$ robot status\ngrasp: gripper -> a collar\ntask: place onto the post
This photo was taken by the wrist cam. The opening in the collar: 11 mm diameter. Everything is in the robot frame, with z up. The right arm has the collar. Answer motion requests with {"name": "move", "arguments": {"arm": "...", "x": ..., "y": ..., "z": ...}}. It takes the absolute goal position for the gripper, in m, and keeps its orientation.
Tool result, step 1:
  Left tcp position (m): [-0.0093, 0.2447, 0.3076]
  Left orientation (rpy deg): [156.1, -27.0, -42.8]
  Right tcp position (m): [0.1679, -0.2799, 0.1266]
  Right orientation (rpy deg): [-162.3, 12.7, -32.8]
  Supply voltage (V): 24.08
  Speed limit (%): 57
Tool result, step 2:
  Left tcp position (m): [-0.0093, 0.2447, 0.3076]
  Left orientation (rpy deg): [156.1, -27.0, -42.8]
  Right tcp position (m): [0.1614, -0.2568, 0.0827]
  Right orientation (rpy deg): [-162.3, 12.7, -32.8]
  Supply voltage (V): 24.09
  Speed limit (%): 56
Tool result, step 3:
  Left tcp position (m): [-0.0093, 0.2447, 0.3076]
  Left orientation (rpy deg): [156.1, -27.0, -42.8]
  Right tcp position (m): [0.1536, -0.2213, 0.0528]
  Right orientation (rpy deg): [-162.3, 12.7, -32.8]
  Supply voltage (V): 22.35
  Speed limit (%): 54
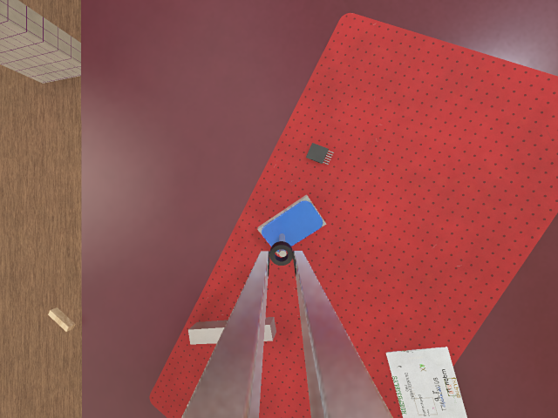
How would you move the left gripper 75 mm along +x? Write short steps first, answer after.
Now at [-0.0093, 0.2447, 0.3076]
Move by [0.0750, 0.0000, 0.0000]
x: -0.0093 + 0.0750 = 0.0657
y: 0.2447 + 0.0000 = 0.2447
z: 0.3076 + 0.0000 = 0.3076
Final answer: {"name": "move", "arguments": {"arm": "left", "x": 0.0657, "y": 0.2447, "z": 0.3076}}
